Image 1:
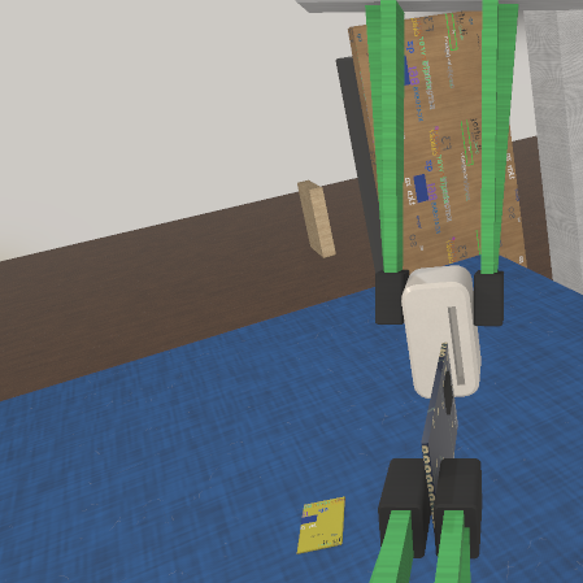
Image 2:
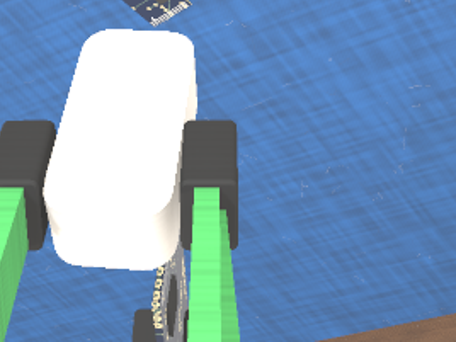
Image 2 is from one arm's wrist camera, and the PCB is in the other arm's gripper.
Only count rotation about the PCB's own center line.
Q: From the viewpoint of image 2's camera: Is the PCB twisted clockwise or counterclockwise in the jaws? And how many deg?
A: Clockwise, 4°
